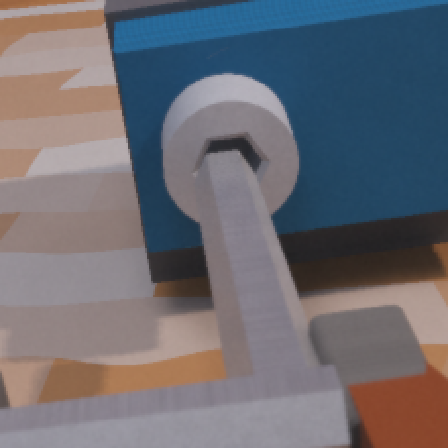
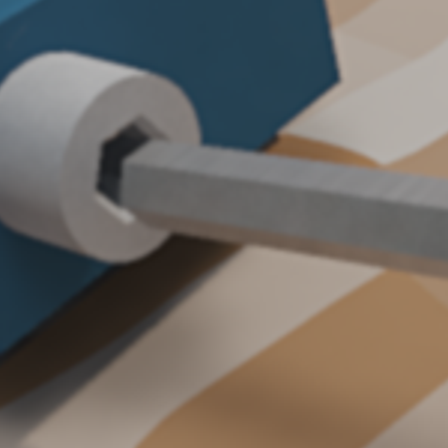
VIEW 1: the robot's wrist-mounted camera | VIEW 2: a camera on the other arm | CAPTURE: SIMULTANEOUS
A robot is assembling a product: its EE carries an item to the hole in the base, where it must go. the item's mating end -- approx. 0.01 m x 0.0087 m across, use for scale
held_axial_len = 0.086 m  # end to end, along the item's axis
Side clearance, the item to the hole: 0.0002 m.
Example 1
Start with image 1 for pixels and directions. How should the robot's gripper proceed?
Tilt the item's tail end 7° further from the camera, pivoting on its tip. Shift the item 1.3 mm to the right. Then push it straight in.
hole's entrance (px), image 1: (231, 167)
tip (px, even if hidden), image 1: (224, 177)
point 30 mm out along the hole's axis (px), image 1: (246, 252)
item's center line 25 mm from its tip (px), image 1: (237, 229)
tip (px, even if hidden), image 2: (146, 183)
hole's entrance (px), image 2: (134, 169)
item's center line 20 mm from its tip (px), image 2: (282, 204)
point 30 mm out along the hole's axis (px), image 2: (343, 231)
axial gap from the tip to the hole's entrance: 3.1 mm
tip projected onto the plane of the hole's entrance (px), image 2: (126, 177)
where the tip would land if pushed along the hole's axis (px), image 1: (223, 170)
